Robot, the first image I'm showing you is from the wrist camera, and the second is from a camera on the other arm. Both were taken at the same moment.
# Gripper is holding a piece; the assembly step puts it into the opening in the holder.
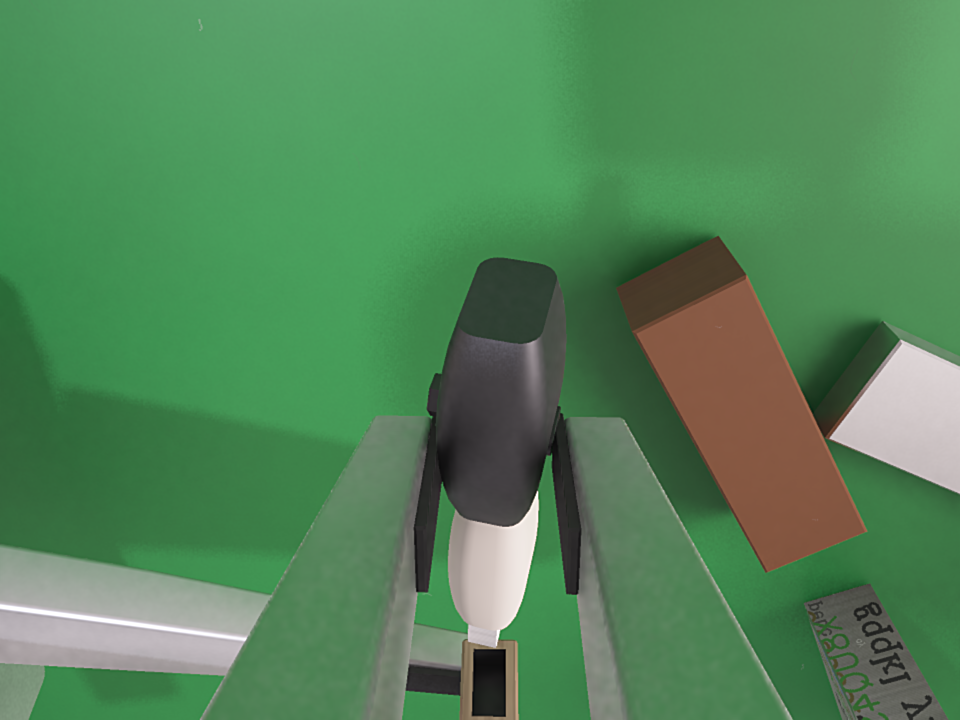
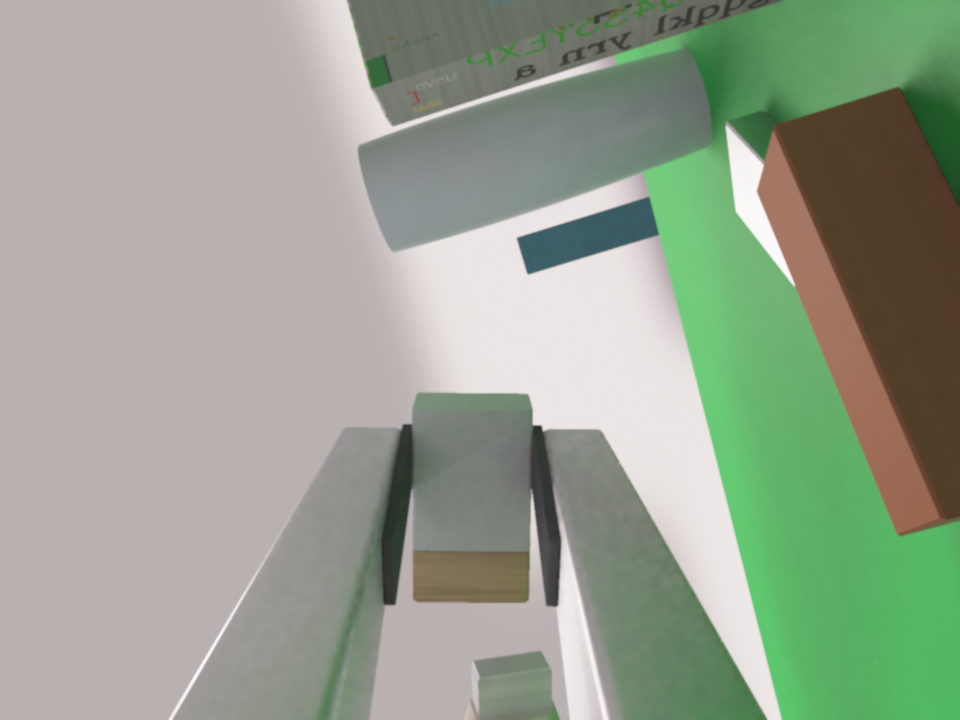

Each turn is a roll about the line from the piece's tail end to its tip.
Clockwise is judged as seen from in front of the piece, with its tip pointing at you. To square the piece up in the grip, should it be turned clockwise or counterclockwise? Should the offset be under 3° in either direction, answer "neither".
clockwise
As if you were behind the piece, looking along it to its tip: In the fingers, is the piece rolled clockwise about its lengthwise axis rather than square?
yes
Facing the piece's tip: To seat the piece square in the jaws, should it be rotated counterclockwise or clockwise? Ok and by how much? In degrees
clockwise, 12°
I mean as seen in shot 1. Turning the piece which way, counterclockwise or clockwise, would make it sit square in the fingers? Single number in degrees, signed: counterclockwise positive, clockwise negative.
12
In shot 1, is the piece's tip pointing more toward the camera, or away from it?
away
